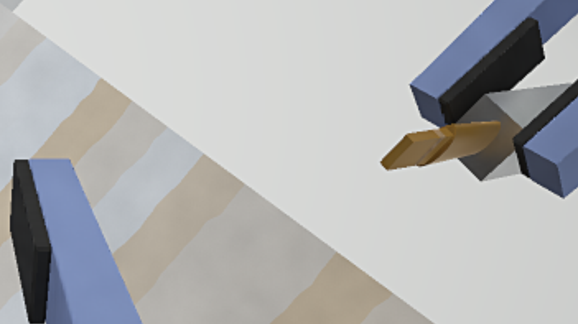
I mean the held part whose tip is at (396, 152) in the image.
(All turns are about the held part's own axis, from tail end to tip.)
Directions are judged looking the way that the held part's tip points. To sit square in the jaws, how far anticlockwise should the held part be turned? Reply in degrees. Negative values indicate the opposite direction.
-17.0
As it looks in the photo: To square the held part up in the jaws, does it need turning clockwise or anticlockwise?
anticlockwise
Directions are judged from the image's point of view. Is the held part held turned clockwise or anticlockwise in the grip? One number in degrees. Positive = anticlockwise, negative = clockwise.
-17.0
